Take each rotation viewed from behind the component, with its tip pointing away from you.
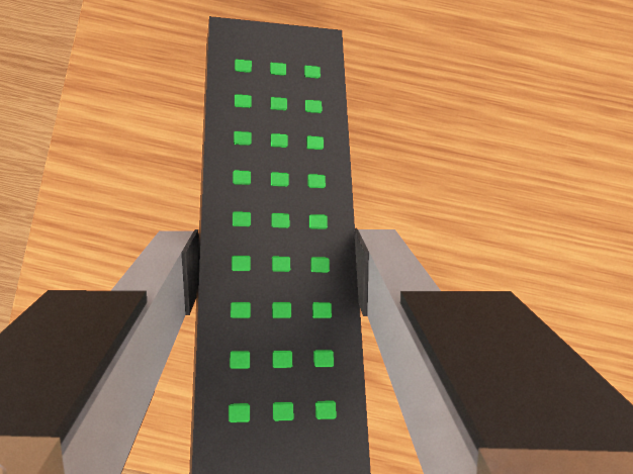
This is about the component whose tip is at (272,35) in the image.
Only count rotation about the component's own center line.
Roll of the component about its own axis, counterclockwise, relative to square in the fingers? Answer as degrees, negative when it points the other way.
-13
